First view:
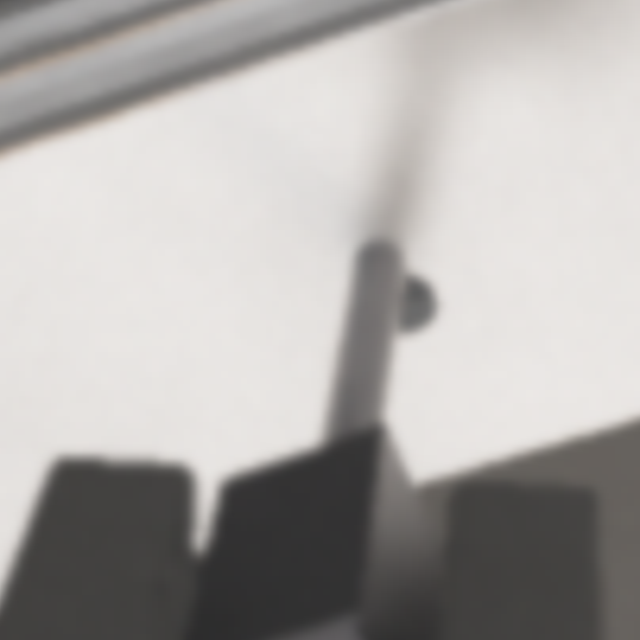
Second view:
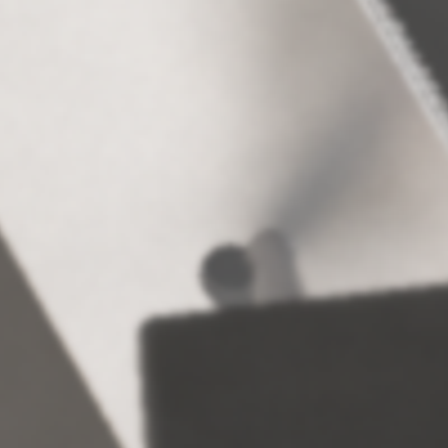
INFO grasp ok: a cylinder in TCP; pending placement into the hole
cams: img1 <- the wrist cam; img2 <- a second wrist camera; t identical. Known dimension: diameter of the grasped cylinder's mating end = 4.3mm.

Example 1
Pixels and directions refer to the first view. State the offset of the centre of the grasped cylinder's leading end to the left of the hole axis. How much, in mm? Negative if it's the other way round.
2.4
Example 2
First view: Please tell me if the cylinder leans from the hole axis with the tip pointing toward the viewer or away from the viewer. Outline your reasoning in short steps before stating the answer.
If it were straight, the cylinder would be seen about 28° from end-on
It's seen about 22° from end-on
Its rear end leans 28 - 22 = 6° toward the viewer, so its tip points away from the viewer
Answer: away
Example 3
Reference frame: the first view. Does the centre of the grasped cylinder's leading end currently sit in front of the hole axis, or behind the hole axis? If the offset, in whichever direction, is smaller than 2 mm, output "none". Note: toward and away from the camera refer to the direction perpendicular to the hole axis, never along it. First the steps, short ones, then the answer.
The first view: tip at (380, 263), hole at (403, 303)
The second view: tip at (269, 251), hole at (231, 276)
Let g be the gap along the axis, d the offset away from the first view's camera, and s the offset to the right in the first view
s ≈ -2.4 mm
In the first view it looks -2.7 mm out along the axis: 0.48 g + 0.88 d + 0.01 s = -2.7
In the second view it looks 3.1 mm across the axis (right is positive): -1.0 d + 0.07 s = 3.1
Solving: g = 0.4 mm, d = -3.3 mm
Answer: in front
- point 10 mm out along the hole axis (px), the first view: (390, 367)
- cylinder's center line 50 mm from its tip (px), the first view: (329, 573)
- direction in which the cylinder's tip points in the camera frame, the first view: [0.03, -0.36, 0.93]
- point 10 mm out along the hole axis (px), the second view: (227, 312)
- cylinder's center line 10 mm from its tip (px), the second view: (280, 290)
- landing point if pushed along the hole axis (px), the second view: (269, 250)
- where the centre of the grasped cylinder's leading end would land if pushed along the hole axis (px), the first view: (380, 261)
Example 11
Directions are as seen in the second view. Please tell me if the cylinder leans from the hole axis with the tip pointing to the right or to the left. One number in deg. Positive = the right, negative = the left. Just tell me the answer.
-6
